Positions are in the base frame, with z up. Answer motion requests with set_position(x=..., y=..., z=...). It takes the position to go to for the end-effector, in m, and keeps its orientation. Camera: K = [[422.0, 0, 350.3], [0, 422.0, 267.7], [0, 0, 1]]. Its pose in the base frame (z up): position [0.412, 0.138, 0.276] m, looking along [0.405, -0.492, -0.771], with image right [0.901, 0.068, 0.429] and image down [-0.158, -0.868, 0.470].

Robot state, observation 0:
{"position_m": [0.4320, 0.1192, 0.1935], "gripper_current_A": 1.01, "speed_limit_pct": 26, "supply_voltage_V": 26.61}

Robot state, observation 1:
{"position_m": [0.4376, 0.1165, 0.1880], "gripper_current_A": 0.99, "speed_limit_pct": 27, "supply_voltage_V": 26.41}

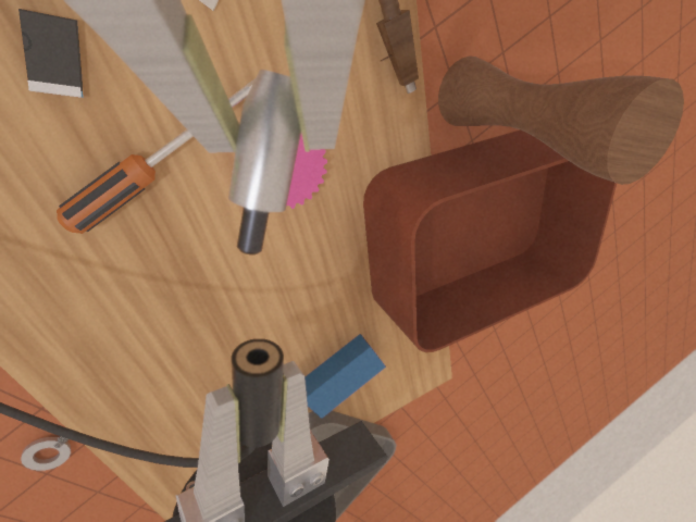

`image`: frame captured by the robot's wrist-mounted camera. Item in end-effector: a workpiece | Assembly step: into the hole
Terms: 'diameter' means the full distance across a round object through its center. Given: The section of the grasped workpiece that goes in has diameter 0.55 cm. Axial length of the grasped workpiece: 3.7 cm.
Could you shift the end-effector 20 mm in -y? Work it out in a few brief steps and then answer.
Now at [0.4376, 0.1165, 0.1880]
Move by [0.0000, -0.0200, 0.0000]
x: 0.4376 + 0.0000 = 0.4376
y: 0.1165 - 0.0200 = 0.0965
z: 0.1880 + 0.0000 = 0.1880
So: set_position(x=0.4376, y=0.0965, z=0.1880)
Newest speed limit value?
27%
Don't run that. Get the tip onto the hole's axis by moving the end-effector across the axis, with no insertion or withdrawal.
set_position(x=0.4387, y=0.1160, z=0.1920)
